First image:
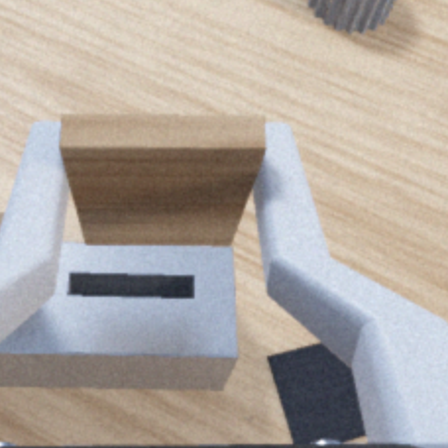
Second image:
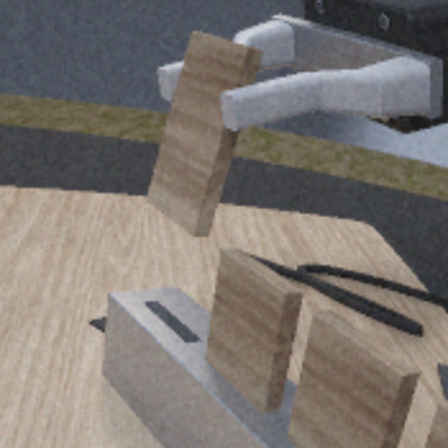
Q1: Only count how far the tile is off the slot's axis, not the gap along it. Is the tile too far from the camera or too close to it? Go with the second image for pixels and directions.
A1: Too far from the camera, by 4.7 mm.
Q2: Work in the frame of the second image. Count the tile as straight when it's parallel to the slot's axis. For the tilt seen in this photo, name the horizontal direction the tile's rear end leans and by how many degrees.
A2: Right, 8.1°
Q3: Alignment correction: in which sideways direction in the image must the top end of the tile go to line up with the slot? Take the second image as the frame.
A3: Left
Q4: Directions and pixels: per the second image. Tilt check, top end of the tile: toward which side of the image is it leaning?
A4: Right
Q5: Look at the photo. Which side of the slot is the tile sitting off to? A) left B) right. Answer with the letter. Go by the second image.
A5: A
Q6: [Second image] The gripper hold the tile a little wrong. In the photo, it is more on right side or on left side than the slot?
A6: Left side
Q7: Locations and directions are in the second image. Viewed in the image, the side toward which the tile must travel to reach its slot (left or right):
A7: Right
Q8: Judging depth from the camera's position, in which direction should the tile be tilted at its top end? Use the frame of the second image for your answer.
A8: Toward the camera's position
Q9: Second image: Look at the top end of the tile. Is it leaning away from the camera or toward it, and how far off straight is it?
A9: Away from the camera, 2.1 degrees
